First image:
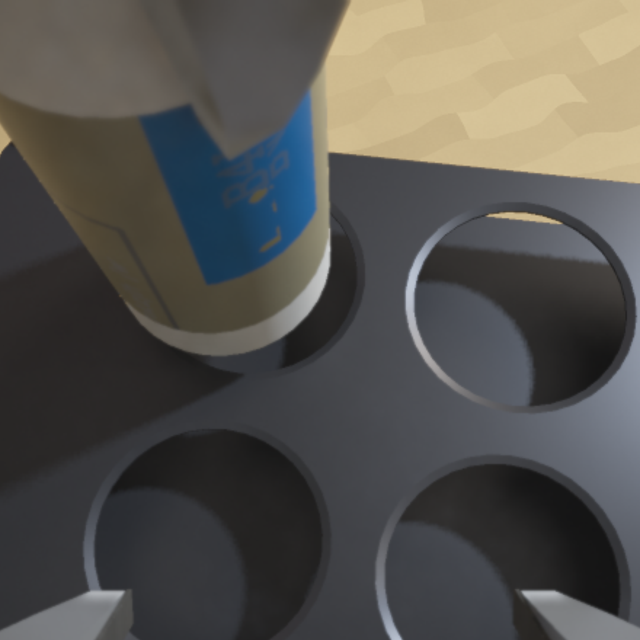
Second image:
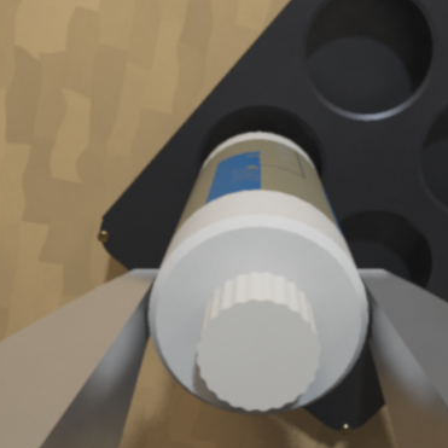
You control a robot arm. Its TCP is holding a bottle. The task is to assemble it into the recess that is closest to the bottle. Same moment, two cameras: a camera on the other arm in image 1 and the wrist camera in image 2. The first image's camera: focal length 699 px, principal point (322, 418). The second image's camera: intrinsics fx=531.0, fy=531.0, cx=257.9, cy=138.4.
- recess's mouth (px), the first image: (253, 273)
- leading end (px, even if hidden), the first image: (224, 259)
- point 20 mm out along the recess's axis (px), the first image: (242, 232)
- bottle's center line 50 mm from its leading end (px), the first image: (177, 113)
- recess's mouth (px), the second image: (261, 170)
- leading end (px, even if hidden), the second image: (258, 191)
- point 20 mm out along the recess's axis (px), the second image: (261, 183)
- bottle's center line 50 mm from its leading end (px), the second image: (258, 237)
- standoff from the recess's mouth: 11.5 mm
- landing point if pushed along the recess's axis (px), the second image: (258, 183)
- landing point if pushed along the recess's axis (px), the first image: (231, 281)
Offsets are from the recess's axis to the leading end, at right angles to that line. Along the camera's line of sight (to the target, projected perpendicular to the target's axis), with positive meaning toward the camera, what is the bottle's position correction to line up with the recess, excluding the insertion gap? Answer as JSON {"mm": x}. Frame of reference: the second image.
{"mm": 5.6}
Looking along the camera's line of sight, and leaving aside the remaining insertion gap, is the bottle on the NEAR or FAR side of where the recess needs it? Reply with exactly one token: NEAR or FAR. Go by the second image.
FAR
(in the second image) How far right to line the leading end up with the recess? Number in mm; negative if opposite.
1.2
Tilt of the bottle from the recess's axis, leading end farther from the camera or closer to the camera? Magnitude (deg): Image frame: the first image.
0 degrees
